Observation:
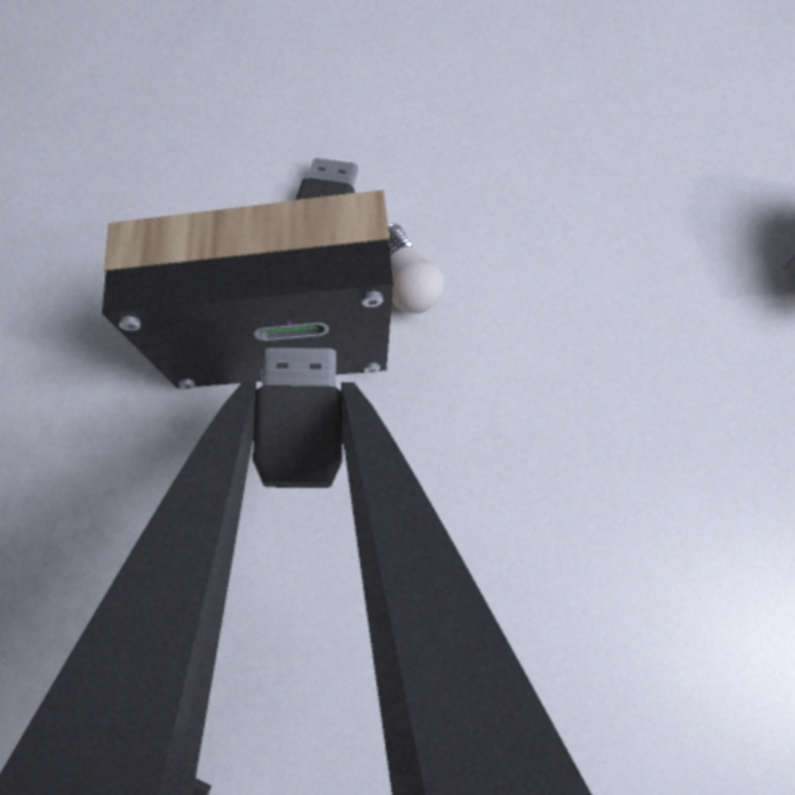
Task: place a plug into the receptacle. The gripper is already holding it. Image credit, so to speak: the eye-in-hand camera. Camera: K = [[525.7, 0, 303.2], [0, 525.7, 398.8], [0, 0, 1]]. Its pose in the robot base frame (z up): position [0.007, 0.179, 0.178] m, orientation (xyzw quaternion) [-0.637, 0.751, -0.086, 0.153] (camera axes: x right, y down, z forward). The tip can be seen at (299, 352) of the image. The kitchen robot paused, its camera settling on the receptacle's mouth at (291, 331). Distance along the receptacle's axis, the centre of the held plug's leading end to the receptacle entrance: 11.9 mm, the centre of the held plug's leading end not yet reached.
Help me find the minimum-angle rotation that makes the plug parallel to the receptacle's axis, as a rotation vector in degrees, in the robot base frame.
[0, -2, 3]
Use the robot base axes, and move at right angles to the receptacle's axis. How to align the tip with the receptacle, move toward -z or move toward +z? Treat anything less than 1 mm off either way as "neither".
-z
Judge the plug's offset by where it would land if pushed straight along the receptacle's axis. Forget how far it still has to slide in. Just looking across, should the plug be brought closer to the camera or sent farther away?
farther away
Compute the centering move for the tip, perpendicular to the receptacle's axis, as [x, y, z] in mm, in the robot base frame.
[0.3, 3.2, -11.0]
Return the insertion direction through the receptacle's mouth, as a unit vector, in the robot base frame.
[1.00, -0.10, 0.00]
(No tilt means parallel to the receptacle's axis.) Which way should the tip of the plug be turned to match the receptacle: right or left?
Left
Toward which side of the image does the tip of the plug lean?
Right
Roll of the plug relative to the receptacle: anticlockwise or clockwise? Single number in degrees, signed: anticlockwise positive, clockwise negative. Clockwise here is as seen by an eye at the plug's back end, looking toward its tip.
-7.7
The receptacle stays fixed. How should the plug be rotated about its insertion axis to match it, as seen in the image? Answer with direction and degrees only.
counterclockwise 7.7 degrees
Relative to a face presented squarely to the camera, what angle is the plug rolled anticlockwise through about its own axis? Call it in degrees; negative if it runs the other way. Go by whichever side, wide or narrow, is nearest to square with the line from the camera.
0.0
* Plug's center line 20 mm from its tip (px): (298, 422)
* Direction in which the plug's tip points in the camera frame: [0.01, -0.93, 0.36]
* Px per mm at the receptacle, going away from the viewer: 1.5
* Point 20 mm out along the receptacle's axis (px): (294, 395)
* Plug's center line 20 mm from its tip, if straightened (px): (302, 423)
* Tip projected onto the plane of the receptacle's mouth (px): (297, 313)
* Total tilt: 3.6 deg
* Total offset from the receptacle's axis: 11.5 mm
